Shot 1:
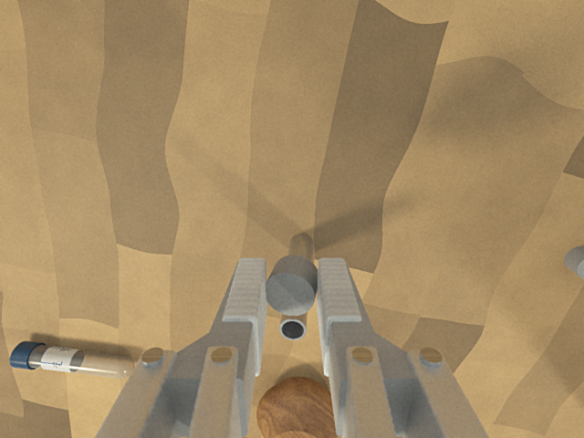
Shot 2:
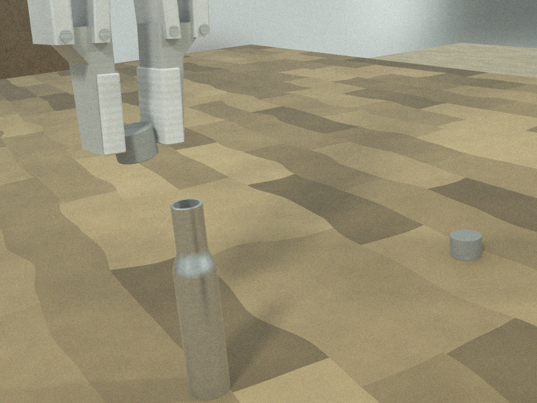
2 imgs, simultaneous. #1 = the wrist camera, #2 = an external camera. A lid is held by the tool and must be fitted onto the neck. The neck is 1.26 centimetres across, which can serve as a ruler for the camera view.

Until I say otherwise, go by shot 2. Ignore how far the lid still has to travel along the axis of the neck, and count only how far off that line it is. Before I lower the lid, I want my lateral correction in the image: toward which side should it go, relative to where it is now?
The right.

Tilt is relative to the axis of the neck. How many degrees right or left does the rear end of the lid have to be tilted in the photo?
6° right.

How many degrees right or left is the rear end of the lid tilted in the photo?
6° left.

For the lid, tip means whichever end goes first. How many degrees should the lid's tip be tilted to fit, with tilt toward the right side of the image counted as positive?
-6°

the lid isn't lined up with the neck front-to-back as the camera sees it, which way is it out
back, away from the camera

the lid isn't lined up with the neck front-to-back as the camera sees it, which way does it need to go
forward, toward the camera

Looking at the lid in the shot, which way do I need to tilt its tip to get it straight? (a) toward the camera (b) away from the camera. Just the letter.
a

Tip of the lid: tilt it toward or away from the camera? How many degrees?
Toward, 4°
